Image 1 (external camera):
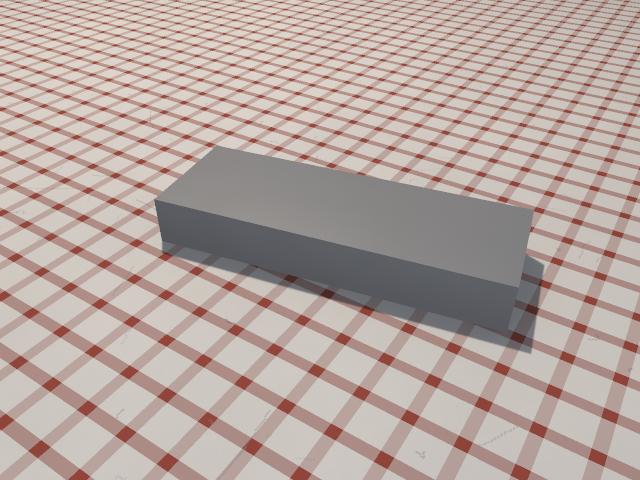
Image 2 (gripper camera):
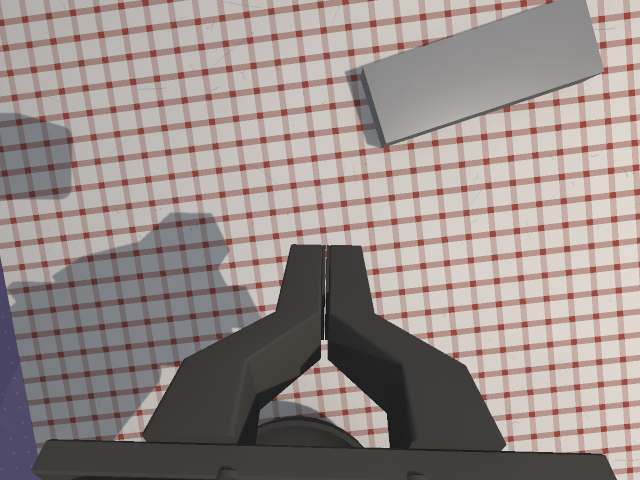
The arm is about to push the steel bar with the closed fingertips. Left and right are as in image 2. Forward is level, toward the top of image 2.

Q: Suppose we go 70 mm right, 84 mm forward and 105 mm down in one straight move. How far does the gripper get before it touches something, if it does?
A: About 132 mm
